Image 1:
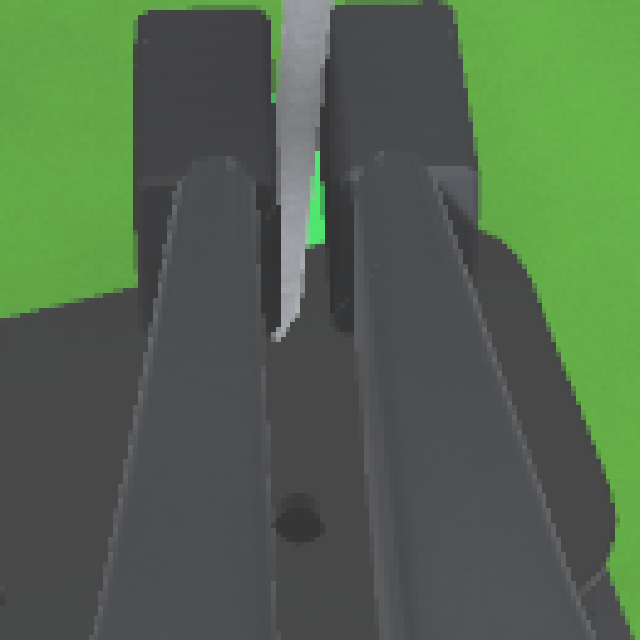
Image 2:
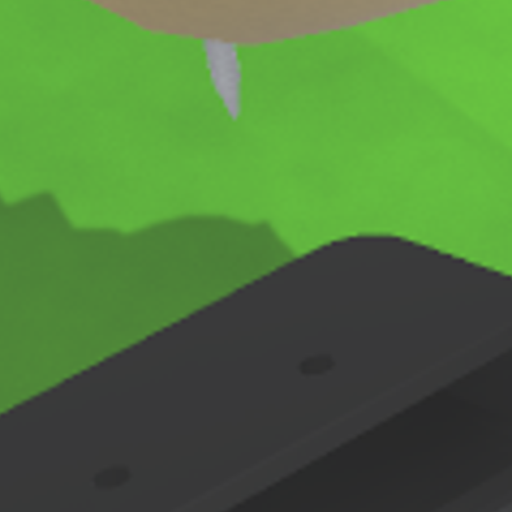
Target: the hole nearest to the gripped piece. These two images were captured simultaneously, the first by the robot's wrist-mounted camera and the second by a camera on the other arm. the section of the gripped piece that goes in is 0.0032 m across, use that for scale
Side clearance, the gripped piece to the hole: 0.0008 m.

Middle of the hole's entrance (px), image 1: (299, 518)
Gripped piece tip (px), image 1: (277, 338)
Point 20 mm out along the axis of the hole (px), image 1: (301, 425)
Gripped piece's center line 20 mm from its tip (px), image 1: (290, 195)
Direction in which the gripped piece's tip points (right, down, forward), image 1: [0.00, 0.62, 0.78]
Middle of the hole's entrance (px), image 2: (316, 365)
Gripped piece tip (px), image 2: (235, 118)
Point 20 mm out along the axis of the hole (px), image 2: (281, 215)
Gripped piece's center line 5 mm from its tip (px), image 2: (225, 75)
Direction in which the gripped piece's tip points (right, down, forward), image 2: [0.23, 0.86, 0.46]
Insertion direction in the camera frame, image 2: [0.25, 0.80, 0.55]
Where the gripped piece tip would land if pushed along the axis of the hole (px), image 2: (295, 364)
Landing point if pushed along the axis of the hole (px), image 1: (276, 497)
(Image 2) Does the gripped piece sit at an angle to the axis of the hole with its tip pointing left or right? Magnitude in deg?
1.3° left
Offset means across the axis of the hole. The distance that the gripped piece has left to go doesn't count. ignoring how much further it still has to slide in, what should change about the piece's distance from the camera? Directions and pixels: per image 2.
make it closer
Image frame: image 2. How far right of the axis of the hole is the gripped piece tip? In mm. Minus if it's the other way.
-2
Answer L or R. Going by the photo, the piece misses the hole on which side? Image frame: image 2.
L
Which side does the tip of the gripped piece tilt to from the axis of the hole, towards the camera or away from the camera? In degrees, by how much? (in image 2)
5.9° towards
